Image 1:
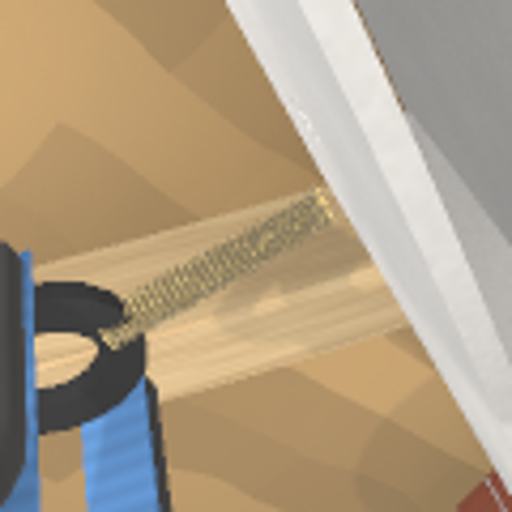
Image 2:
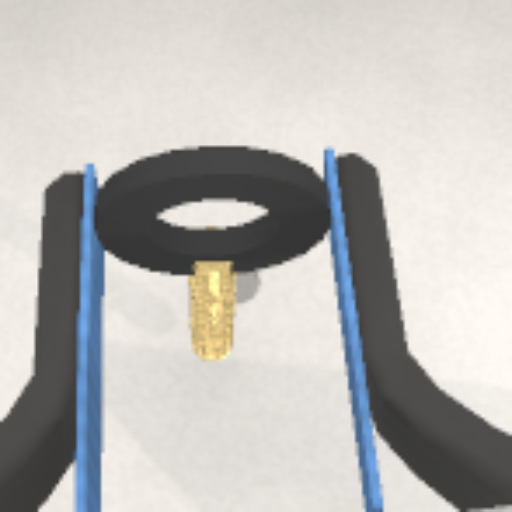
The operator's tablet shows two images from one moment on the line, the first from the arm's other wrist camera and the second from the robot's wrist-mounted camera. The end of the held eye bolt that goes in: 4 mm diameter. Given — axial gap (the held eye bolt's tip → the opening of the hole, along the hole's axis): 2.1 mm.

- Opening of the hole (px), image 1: (307, 123)
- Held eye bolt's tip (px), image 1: (327, 204)
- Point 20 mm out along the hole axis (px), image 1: (113, 233)
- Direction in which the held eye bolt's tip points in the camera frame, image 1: [0.86, -0.50, -0.04]
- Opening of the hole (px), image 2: (233, 280)
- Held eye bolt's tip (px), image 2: (212, 342)
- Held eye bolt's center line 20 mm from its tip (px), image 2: (212, 258)
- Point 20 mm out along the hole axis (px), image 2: (234, 185)
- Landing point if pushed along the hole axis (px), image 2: (212, 350)
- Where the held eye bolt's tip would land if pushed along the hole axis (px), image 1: (349, 192)
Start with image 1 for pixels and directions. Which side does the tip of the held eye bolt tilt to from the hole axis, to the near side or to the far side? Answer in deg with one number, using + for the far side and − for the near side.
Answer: +1
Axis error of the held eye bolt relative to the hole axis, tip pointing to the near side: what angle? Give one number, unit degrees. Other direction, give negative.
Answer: -1
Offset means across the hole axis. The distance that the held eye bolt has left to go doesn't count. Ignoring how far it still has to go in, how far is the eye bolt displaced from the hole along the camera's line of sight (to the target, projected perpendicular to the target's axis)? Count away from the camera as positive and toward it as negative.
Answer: -3.6 mm
